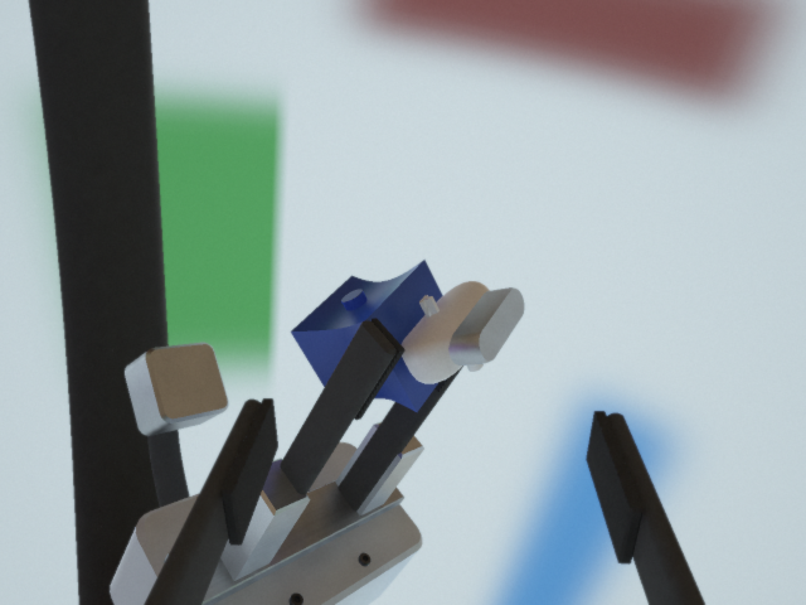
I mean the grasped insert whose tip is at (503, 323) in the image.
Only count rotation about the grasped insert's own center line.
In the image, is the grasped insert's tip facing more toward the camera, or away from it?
toward
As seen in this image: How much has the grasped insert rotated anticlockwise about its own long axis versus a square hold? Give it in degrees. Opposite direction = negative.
28
